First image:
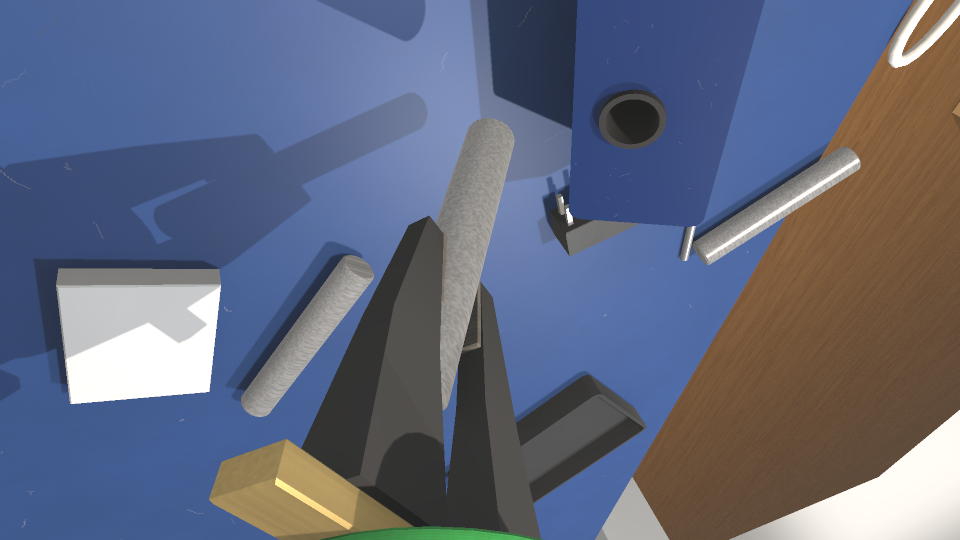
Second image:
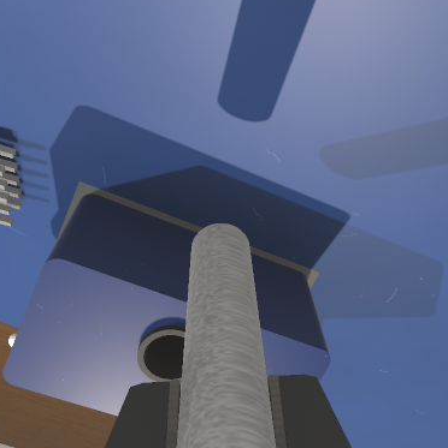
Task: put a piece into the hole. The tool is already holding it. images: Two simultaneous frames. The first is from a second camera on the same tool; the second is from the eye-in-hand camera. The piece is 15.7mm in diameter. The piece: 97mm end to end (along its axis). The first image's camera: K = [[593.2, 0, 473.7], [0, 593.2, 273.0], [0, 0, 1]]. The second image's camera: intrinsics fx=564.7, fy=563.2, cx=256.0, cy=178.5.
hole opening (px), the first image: [632, 122]
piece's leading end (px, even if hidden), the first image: [490, 137]
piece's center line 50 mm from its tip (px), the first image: [458, 247]
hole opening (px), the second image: [170, 357]
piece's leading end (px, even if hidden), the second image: [220, 247]
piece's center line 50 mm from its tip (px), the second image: [224, 371]
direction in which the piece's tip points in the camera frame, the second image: [-0.07, -0.36, 0.93]
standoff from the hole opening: 7 mm
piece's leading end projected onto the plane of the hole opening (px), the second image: [220, 236]
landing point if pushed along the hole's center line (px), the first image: [494, 124]
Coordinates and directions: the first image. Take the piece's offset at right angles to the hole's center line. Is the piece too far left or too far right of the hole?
left
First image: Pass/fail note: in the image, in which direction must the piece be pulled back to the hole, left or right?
Right
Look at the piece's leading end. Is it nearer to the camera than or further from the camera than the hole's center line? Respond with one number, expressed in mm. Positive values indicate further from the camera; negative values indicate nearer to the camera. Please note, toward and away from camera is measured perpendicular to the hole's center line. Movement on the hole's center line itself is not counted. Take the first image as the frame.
8
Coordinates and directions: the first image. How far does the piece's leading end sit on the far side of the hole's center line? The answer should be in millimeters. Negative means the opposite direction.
8
